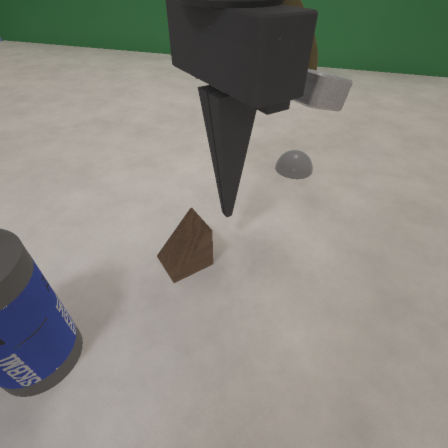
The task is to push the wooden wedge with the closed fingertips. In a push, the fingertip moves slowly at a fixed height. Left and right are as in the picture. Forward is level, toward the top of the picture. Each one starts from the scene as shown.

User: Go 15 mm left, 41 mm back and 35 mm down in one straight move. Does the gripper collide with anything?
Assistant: Yes

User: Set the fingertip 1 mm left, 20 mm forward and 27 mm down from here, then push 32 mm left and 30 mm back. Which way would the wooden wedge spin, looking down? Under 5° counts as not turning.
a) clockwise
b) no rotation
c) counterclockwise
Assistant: c

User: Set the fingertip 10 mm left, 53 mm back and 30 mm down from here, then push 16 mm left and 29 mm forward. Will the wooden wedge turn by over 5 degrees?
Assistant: Yes

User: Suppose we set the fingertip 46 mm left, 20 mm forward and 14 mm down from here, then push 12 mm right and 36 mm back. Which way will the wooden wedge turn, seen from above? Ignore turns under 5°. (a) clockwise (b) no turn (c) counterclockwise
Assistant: a

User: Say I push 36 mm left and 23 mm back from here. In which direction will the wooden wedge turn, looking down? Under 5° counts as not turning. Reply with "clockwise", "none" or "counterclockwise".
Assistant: none

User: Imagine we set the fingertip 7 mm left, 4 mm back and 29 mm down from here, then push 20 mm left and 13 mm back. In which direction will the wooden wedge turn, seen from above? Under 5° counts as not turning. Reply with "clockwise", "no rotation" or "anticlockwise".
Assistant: no rotation

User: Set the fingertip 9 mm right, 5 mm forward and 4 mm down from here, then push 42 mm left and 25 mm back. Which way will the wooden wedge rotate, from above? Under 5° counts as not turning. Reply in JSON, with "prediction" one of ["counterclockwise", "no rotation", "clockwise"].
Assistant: {"prediction": "no rotation"}
